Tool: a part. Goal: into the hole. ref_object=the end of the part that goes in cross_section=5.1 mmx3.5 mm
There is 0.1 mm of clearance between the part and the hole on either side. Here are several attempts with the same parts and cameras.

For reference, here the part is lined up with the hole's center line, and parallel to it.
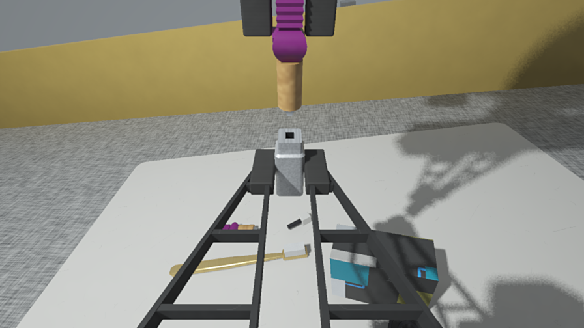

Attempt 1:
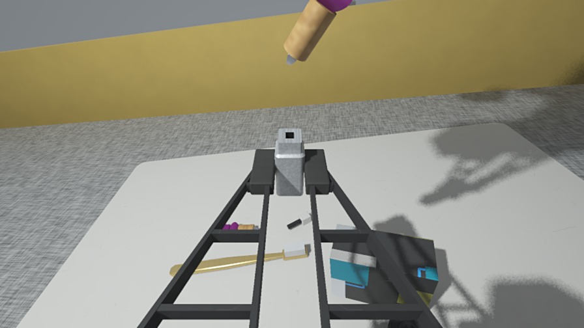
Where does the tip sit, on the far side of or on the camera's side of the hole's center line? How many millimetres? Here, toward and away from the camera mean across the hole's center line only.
1.2 mm to the far side
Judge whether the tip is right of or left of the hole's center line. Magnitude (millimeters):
0.5 mm left
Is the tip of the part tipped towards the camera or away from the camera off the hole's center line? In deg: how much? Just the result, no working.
6.4° away
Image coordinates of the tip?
(288, 63)
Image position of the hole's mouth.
(289, 135)

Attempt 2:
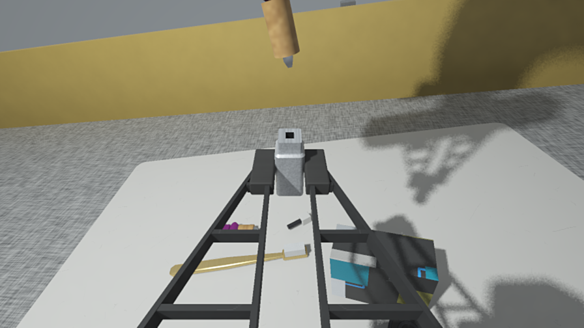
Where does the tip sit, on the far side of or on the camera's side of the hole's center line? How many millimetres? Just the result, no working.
2.6 mm to the far side
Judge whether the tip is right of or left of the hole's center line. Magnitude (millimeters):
0.1 mm right
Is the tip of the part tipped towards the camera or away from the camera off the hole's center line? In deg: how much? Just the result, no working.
5.8° towards
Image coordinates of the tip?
(290, 66)
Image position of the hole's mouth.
(289, 135)

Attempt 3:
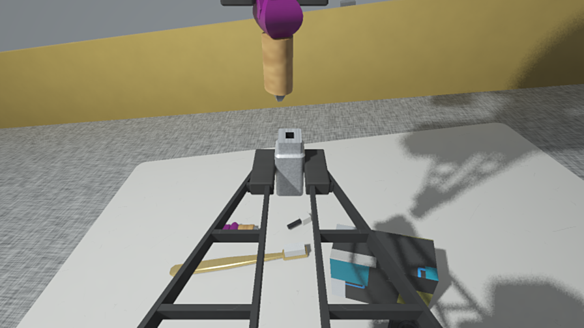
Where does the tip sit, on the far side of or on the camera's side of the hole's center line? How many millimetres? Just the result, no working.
7.5 mm to the camera's side
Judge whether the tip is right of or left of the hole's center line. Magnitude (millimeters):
4.1 mm left
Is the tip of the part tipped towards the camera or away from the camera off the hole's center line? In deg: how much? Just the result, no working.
2.1° away
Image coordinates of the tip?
(278, 100)
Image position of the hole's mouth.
(289, 135)

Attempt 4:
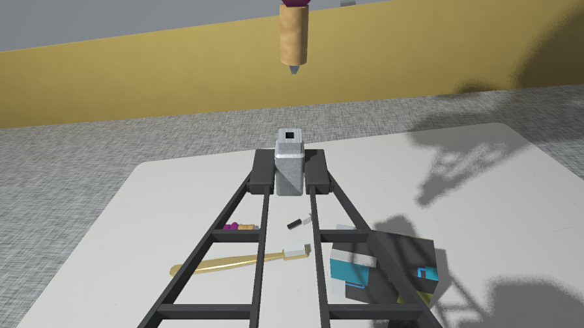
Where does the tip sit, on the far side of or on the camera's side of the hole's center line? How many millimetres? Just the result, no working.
1.4 mm to the far side
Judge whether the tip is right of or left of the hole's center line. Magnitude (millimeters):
1.4 mm right
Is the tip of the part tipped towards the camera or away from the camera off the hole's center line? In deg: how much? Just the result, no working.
0.6° away
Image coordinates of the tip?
(293, 73)
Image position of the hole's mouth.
(289, 135)

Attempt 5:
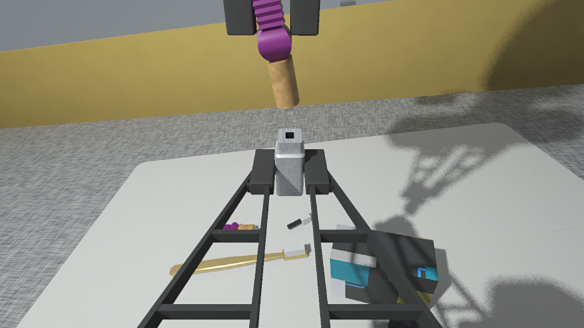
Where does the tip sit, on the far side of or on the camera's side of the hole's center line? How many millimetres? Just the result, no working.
1.6 mm to the far side
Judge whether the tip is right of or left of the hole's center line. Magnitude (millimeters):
0.2 mm right
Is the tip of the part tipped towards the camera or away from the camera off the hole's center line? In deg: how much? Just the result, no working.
1.9° towards
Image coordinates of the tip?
(290, 112)
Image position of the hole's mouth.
(289, 135)

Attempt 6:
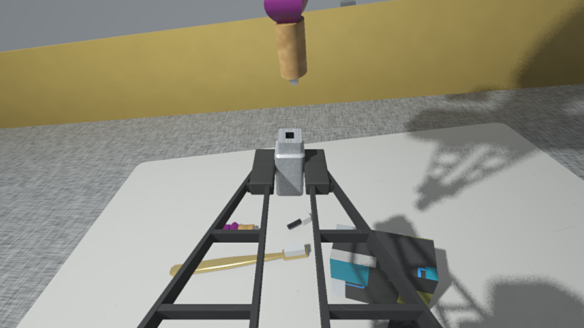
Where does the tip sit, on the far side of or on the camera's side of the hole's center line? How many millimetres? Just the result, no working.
0.4 mm to the camera's side
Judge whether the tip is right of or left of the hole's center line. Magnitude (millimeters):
2.1 mm right
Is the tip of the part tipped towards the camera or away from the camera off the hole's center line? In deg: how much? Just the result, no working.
4.7° away
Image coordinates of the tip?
(295, 84)
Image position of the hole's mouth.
(289, 135)
